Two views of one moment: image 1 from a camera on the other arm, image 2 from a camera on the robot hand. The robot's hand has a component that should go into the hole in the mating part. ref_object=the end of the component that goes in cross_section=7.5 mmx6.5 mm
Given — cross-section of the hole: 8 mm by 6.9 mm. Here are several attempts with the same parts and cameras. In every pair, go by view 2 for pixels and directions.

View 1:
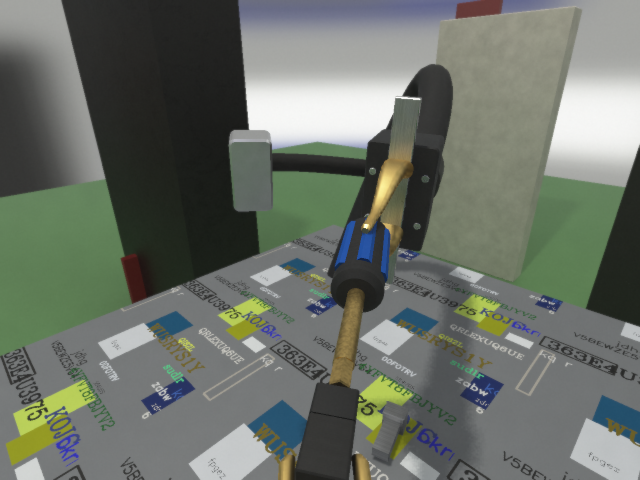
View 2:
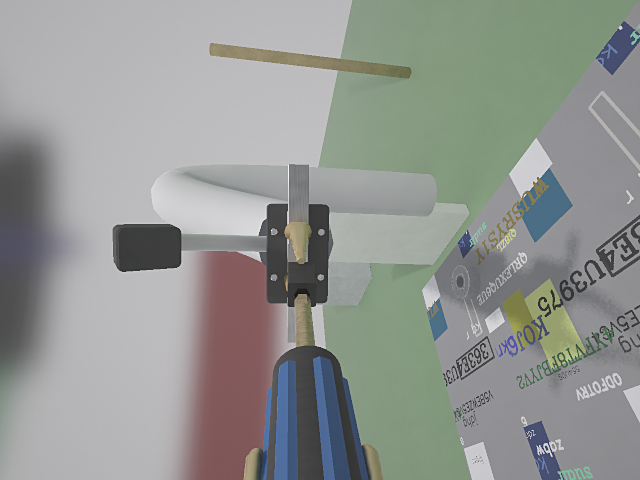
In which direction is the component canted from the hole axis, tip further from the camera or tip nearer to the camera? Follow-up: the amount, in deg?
0 degrees

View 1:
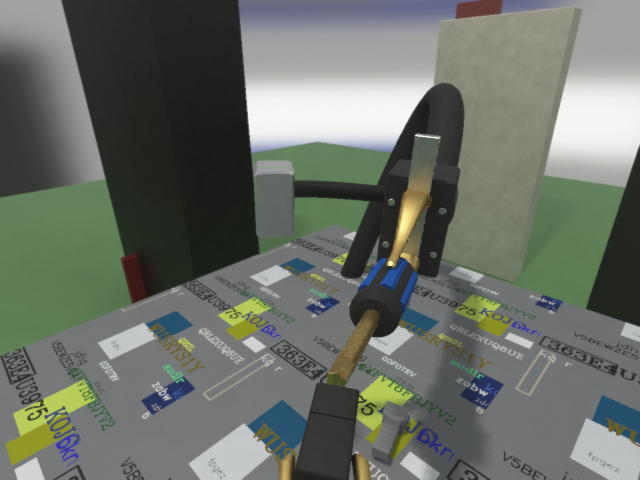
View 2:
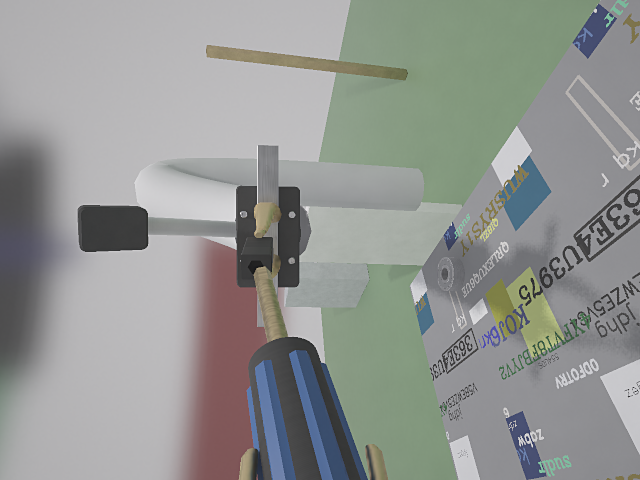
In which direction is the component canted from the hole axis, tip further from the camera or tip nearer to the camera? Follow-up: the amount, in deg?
9 degrees nearer

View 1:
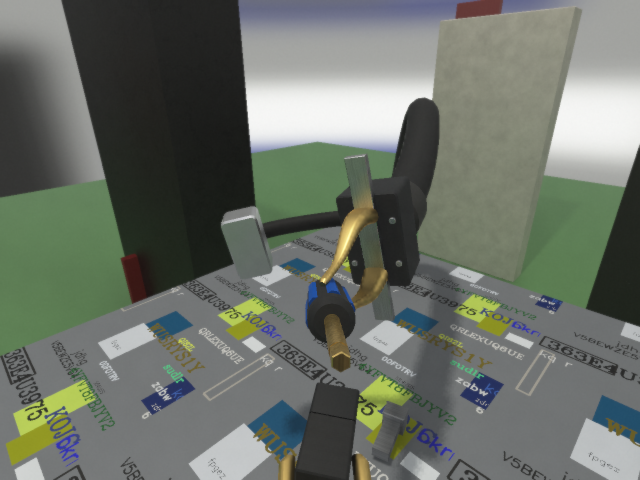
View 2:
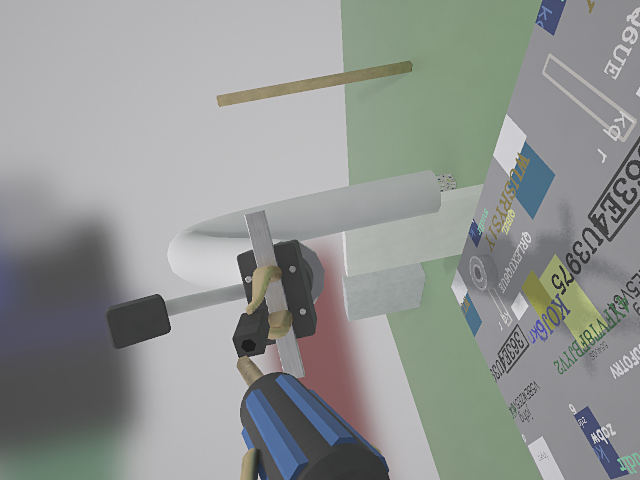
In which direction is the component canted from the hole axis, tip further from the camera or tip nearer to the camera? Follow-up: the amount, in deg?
23 degrees further

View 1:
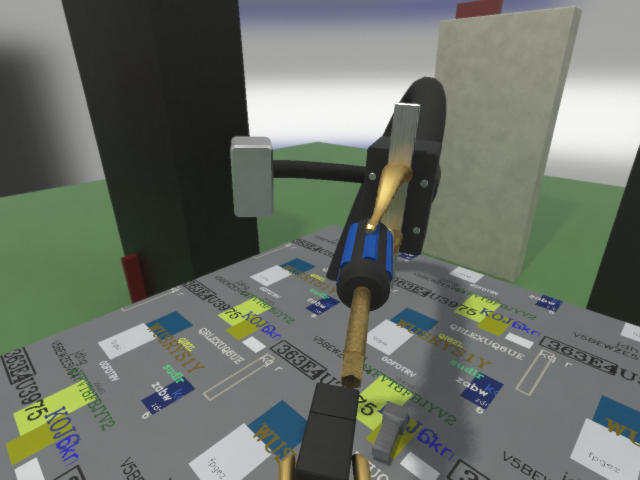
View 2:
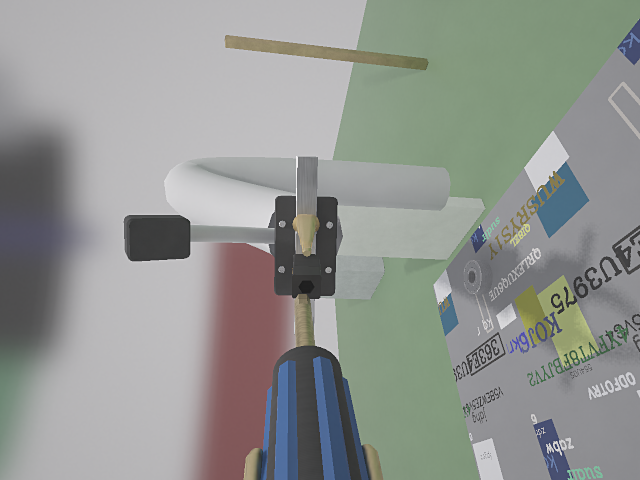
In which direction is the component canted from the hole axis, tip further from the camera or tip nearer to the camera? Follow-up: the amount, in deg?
1 degree further

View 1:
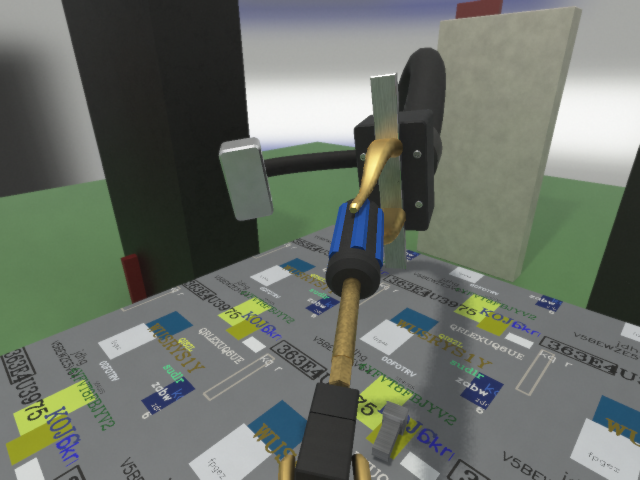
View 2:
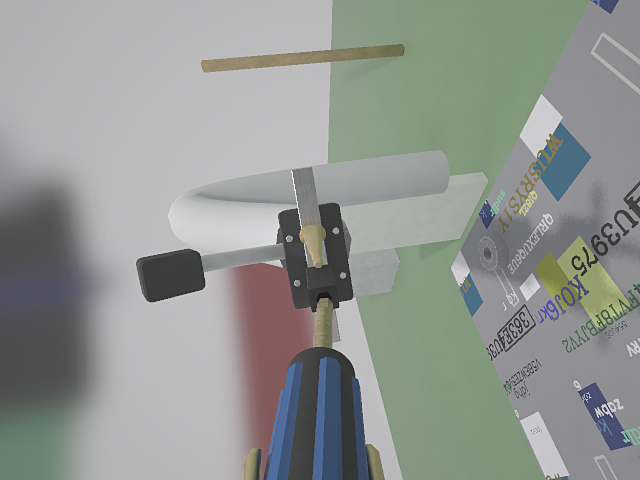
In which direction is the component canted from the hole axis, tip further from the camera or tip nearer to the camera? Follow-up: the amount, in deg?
3 degrees further
